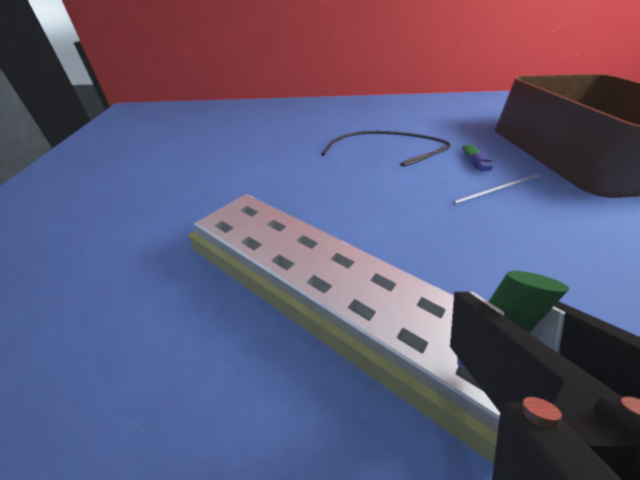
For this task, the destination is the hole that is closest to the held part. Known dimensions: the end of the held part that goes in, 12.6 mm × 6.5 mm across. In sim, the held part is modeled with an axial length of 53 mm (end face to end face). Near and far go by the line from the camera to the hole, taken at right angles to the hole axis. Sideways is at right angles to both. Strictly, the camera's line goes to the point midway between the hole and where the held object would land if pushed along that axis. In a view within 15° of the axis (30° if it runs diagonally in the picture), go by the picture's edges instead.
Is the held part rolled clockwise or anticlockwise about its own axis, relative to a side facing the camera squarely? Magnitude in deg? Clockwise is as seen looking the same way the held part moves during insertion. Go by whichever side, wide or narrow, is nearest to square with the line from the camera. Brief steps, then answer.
Across its tip, its midline runs from [458, 360] to [485, 369]
Square to the camera, that would run from [459, 355] to [484, 374]
So it's rolled about 29° anticlockwise
So: 29° anticlockwise

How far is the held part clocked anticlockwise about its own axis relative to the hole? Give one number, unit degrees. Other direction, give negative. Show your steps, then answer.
Across its tip, its midline runs from [458, 360] to [485, 369]
Matched to the hole, that would run from [458, 356] to [485, 372]
So it's rolled about 18° anticlockwise
So: +18

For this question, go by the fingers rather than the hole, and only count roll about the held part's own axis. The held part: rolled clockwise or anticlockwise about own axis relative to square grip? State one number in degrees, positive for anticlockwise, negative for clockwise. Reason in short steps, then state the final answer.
Across its tip, its midline runs from [458, 360] to [485, 369]
Square in the fingers, that would run from [458, 364] to [484, 364]
So it's rolled about 20° clockwise
So: -20

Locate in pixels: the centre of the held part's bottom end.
[471, 364]

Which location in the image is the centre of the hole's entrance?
[473, 376]

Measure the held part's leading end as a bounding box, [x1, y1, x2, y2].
[458, 354, 486, 375]

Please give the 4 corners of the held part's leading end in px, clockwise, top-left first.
[458, 354], [485, 362], [486, 375], [458, 366]

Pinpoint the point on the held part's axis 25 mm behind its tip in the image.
[497, 332]

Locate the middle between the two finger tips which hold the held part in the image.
[492, 319]

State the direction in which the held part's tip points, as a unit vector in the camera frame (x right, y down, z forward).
[0.00, 0.75, 0.67]

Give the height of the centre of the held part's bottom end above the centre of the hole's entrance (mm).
7.4

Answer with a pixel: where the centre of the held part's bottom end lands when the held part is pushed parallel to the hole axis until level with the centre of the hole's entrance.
[465, 372]
